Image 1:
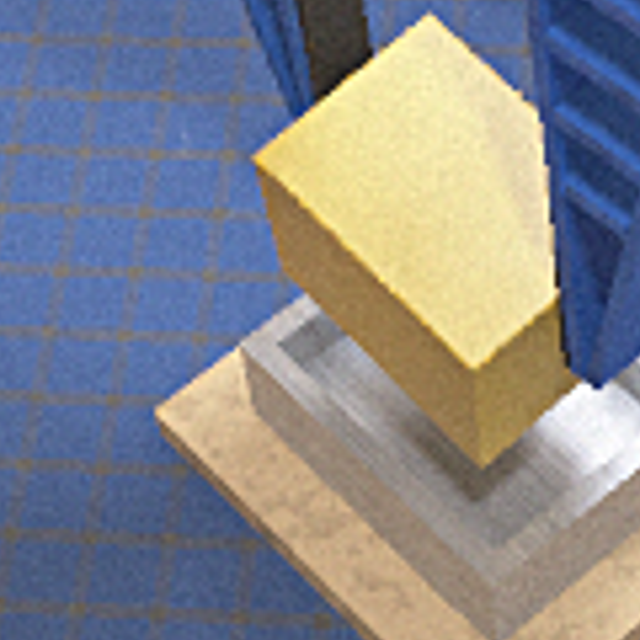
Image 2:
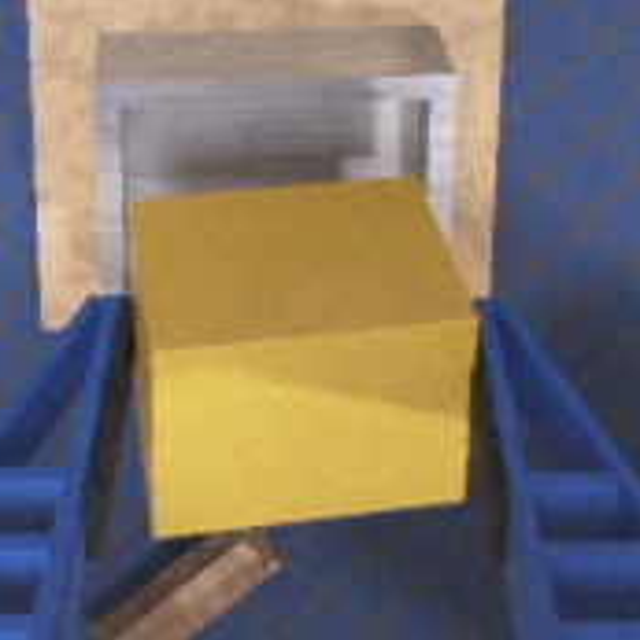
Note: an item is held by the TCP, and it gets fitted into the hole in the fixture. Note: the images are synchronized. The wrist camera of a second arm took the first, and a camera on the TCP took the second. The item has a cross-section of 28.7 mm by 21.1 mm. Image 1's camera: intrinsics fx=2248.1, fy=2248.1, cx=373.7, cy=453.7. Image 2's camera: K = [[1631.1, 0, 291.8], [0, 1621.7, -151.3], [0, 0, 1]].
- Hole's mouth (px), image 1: (476, 371)
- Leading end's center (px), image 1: (461, 298)
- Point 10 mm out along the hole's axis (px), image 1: (473, 315)
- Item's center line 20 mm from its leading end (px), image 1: (452, 198)
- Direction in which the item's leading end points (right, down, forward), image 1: [0.08, 0.38, 0.92]
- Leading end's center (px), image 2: (272, 273)
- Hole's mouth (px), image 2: (275, 208)
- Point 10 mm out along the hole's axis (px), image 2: (282, 257)
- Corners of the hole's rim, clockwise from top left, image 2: (119, 107), (430, 99), (423, 304), (125, 315)
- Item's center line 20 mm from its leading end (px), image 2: (309, 413)
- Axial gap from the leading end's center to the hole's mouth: 12.1 mm
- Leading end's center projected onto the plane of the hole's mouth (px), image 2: (265, 212)
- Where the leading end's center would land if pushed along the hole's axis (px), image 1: (465, 367)

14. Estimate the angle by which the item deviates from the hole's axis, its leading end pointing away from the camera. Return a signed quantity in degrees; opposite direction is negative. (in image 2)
-6.9

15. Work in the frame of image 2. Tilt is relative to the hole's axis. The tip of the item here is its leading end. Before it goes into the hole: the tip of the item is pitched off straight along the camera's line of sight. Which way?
Toward the lens

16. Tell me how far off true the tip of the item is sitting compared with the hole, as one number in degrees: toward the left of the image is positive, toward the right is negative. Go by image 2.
5.2°
